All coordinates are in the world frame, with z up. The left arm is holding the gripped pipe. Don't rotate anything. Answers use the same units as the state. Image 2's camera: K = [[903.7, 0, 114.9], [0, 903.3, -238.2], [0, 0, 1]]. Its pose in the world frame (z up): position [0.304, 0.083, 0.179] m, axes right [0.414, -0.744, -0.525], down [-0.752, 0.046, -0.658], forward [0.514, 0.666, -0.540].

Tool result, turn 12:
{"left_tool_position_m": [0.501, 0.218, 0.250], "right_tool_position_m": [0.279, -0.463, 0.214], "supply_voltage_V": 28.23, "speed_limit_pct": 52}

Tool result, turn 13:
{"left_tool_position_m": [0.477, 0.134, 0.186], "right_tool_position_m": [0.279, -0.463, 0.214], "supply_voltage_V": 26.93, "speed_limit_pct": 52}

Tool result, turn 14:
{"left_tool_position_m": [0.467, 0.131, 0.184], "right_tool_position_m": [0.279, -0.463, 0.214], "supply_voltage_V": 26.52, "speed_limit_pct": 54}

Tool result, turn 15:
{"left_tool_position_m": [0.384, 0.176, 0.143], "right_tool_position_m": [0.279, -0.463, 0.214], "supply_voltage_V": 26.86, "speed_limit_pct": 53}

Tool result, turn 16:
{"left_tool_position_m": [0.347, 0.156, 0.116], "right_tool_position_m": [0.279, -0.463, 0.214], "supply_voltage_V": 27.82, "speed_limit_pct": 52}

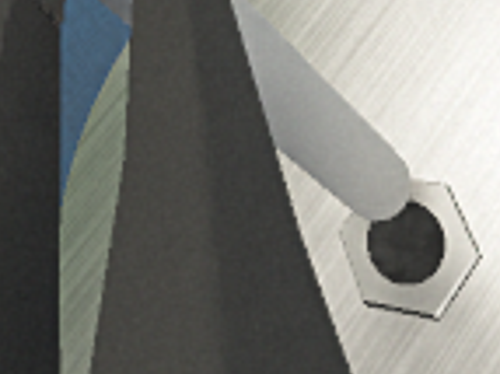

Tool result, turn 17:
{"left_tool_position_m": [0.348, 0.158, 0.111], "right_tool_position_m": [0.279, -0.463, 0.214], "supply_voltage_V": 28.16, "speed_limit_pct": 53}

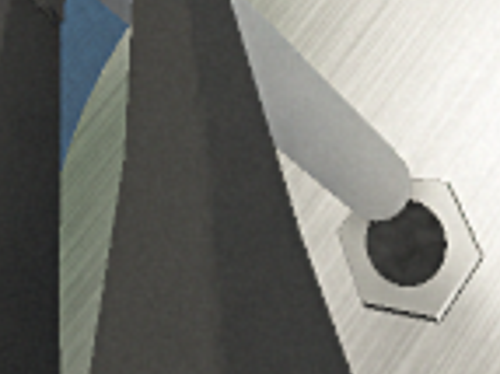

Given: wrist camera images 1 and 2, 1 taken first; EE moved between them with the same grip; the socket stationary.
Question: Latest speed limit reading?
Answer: 53%
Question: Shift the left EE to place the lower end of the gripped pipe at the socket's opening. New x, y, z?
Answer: [0.341, 0.151, 0.109]
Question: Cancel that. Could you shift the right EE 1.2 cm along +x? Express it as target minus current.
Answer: [0.012, 0.000, 0.000]
